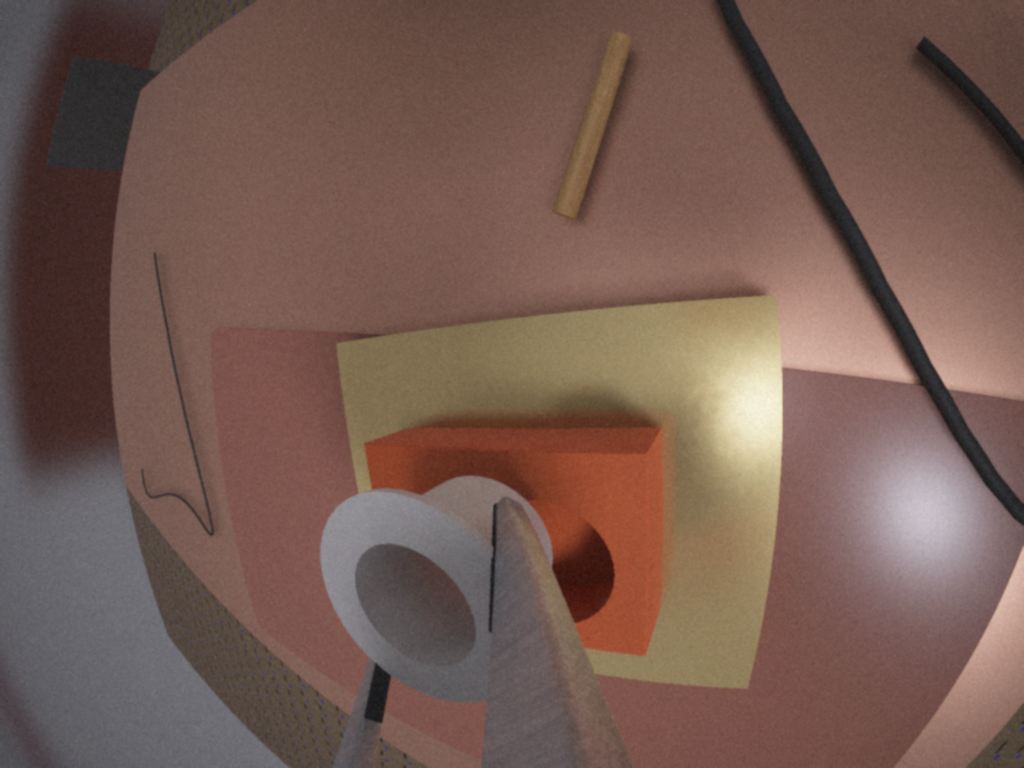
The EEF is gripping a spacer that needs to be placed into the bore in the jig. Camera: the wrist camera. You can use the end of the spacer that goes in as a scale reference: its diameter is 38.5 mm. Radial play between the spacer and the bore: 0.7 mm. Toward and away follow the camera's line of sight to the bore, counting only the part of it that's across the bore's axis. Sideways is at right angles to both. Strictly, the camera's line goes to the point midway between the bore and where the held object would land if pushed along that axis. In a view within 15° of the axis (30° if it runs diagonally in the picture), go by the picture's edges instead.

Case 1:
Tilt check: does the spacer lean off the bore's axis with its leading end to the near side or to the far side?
Far side
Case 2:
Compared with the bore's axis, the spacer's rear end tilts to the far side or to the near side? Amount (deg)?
2° to the near side
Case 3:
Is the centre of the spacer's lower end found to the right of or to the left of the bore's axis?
Left
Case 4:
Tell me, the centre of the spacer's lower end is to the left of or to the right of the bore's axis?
Left
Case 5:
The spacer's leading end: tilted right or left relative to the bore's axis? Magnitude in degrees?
1° left
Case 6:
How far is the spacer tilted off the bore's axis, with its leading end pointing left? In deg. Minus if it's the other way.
1
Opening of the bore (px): (543, 566)
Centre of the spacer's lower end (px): (482, 545)
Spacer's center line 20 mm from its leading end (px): (441, 582)
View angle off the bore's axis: 38°
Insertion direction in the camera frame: [0.45, -0.15, 0.88]
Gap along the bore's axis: 10.3 mm
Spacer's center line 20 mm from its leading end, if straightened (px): (438, 582)
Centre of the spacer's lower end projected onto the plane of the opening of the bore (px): (500, 529)
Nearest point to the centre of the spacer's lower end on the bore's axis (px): (528, 585)
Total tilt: 3°
